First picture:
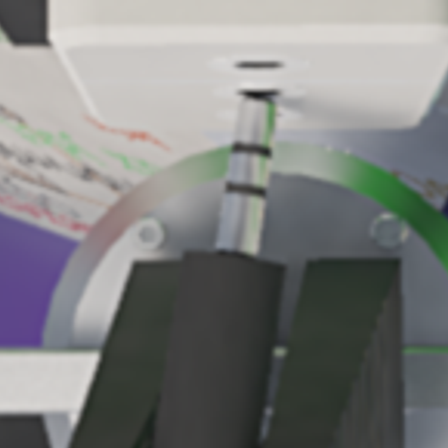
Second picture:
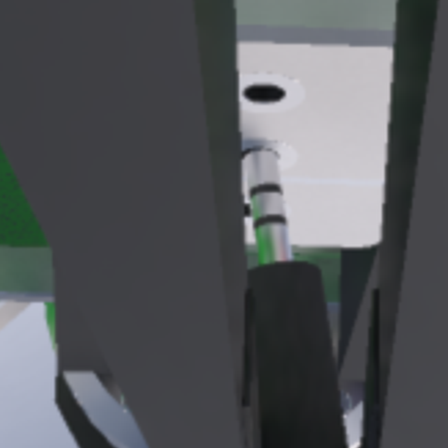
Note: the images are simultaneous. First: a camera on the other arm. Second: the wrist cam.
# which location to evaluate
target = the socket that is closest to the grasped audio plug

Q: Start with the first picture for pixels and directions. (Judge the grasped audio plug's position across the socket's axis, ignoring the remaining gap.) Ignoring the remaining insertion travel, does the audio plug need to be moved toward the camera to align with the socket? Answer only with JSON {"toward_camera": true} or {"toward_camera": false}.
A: {"toward_camera": true}

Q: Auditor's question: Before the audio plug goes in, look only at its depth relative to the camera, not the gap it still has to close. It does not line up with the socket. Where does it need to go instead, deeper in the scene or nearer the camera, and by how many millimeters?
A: Nearer the camera, 1.2 mm

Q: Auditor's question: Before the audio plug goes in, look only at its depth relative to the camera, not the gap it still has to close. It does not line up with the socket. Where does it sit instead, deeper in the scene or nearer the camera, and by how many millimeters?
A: Deeper in the scene, 1.2 mm

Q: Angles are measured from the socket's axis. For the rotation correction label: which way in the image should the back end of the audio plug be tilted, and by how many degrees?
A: Right, 9°

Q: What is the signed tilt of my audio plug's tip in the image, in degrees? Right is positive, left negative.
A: 9°

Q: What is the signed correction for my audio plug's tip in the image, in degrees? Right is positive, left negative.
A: -9°
